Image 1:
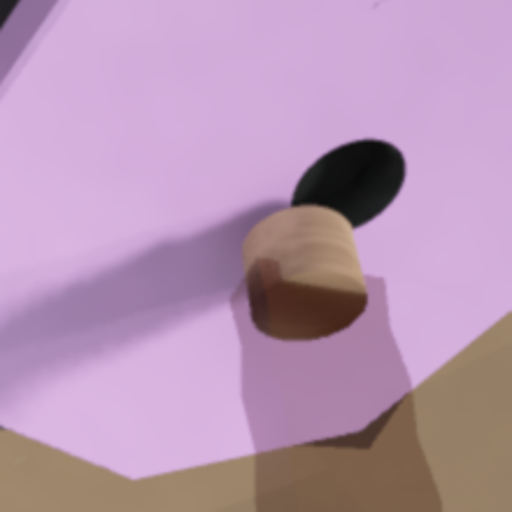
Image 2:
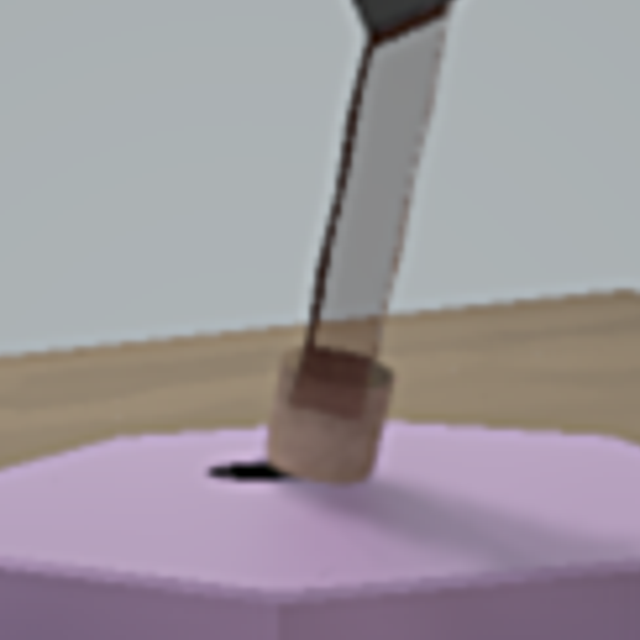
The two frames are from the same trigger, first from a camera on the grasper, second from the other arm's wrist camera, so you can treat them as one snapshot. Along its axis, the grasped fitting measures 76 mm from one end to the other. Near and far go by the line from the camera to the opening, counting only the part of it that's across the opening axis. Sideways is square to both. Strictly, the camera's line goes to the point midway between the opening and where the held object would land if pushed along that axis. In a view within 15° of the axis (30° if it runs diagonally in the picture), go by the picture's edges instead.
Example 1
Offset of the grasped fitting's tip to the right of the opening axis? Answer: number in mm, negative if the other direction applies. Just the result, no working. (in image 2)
+6

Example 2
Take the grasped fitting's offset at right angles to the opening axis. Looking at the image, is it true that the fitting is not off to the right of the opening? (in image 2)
No

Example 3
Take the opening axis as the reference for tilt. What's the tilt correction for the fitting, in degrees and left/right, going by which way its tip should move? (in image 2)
12° right

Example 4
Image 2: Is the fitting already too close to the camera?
Yes

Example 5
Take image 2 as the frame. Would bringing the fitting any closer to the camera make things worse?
Yes

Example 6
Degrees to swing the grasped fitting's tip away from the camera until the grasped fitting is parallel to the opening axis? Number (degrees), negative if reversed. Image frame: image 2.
-11

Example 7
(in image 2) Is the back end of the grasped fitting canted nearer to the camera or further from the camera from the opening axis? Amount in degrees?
11° nearer

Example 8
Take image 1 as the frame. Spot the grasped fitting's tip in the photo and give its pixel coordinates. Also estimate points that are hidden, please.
(295, 241)

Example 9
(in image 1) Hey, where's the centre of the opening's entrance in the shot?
(347, 188)

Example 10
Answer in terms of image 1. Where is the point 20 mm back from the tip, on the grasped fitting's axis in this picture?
(319, 366)

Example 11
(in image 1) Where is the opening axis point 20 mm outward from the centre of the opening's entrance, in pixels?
(431, 282)

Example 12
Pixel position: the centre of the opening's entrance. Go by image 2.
(264, 470)

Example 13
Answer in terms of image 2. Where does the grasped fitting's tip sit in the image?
(318, 462)

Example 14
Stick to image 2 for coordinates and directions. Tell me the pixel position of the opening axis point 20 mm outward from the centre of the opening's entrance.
(259, 289)

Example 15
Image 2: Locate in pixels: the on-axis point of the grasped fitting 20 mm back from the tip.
(355, 285)

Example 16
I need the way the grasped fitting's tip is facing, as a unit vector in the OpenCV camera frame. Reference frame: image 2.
[-0.17, 0.91, 0.38]

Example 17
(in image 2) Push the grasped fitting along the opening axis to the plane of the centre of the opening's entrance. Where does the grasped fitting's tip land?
(319, 478)

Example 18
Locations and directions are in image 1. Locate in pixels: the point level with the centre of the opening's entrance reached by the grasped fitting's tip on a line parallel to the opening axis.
(289, 233)

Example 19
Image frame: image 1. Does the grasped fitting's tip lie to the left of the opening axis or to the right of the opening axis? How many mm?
8 mm left

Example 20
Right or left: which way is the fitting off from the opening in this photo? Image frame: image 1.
It's off to the left.
